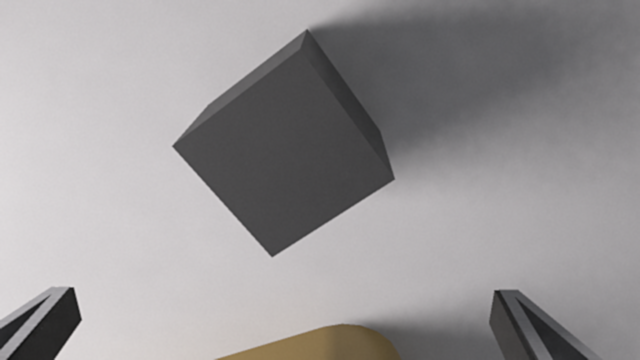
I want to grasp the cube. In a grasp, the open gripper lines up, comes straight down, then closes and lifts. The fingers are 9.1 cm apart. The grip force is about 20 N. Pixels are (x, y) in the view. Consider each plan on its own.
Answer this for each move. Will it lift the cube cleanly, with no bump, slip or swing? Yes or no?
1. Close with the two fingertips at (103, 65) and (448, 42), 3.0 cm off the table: No
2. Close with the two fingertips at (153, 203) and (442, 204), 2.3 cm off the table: No
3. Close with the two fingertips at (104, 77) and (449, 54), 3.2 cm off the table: No
